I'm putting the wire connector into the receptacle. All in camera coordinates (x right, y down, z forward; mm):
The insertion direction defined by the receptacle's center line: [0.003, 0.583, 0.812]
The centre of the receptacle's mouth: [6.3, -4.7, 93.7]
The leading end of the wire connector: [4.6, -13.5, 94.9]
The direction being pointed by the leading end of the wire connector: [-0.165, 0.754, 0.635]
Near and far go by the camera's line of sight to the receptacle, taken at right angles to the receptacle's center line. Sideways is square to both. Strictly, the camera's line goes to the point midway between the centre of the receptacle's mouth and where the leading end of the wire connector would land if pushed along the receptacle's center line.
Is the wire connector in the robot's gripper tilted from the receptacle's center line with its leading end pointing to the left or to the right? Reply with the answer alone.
Left
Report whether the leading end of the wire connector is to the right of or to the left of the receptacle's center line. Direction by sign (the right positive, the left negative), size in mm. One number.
-2.4
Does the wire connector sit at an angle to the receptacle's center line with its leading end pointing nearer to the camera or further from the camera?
Nearer
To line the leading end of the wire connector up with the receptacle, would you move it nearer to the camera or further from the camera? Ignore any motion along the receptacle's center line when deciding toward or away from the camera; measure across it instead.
Nearer
